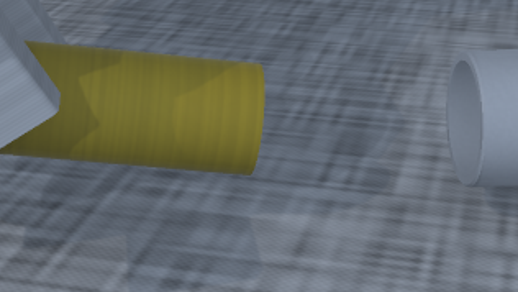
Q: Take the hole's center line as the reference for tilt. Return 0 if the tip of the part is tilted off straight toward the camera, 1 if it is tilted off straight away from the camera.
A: 1
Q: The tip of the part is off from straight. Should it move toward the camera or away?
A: toward
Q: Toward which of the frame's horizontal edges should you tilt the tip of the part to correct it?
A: Toward the top edge
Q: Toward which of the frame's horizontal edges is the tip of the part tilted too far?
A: Toward the bottom edge
